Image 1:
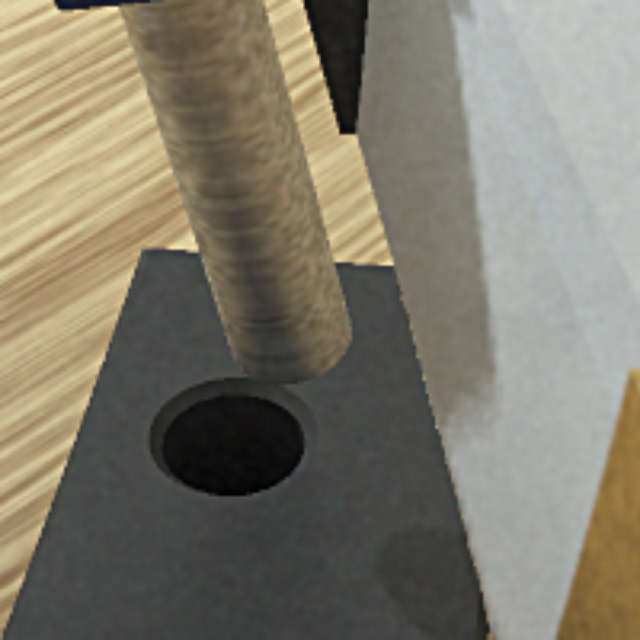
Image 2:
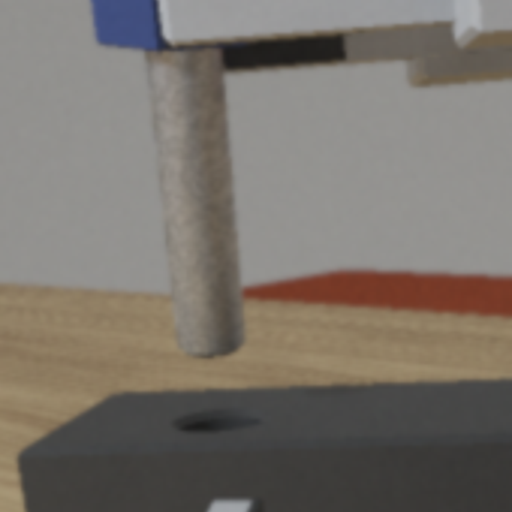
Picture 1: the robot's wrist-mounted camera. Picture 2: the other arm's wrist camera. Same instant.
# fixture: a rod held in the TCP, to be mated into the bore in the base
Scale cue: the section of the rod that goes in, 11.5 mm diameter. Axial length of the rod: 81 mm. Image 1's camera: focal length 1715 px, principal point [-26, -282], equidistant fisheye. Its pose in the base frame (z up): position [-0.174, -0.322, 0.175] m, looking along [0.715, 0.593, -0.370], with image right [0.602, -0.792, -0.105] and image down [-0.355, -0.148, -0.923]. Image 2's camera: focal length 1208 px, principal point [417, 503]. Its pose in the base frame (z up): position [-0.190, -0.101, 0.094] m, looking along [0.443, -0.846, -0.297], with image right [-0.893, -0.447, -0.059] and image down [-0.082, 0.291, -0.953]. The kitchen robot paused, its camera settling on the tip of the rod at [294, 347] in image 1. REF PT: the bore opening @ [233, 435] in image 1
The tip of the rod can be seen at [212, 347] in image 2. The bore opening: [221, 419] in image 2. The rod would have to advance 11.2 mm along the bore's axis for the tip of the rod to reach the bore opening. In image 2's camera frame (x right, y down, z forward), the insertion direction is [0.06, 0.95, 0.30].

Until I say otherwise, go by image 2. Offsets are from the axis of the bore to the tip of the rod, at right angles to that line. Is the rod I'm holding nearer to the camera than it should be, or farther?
It's farther than it should be.

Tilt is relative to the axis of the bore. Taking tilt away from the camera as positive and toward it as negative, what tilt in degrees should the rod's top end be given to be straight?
+12°

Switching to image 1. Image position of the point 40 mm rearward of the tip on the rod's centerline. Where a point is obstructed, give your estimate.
[194, 12]

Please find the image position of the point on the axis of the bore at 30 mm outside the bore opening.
[227, 201]

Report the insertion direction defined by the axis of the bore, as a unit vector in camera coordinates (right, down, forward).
[0.10, 0.92, 0.37]

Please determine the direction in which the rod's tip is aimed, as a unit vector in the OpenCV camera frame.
[0.30, 0.88, 0.36]

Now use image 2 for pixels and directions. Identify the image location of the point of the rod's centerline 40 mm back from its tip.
[188, 100]

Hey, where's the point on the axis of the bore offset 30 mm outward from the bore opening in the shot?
[200, 235]

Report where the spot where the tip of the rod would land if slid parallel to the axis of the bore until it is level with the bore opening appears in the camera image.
[219, 412]

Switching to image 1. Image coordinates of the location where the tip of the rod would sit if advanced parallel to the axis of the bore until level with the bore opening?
[293, 427]
